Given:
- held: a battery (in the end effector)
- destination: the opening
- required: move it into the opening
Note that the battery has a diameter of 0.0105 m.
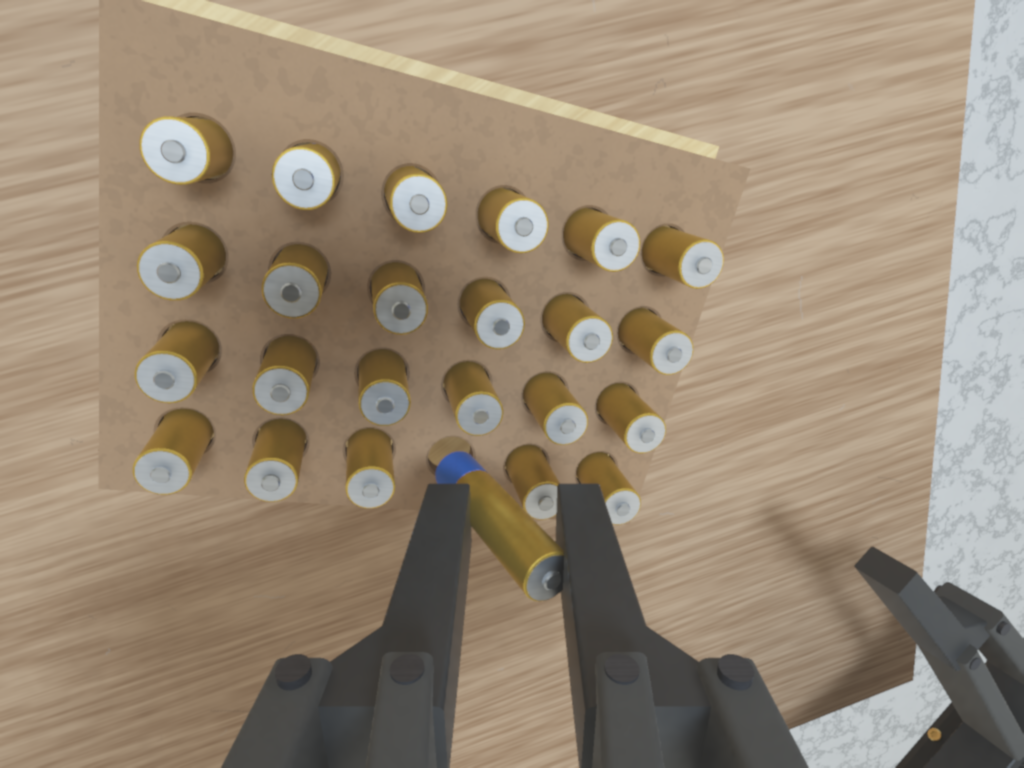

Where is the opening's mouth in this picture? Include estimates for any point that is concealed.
[451, 457]
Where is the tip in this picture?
[455, 470]
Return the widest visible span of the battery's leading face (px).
42
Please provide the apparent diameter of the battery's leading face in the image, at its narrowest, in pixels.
34
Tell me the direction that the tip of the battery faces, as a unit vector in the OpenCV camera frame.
[-0.47, -0.33, 0.82]
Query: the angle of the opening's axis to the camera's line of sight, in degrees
30
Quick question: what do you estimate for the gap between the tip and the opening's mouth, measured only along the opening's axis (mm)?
6.7
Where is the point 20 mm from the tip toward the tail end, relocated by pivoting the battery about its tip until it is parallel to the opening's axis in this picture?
[468, 518]
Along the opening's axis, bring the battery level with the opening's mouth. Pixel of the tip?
[451, 457]
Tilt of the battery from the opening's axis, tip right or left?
Left
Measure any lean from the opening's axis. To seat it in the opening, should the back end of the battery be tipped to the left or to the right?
left
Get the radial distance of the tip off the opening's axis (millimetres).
0.3
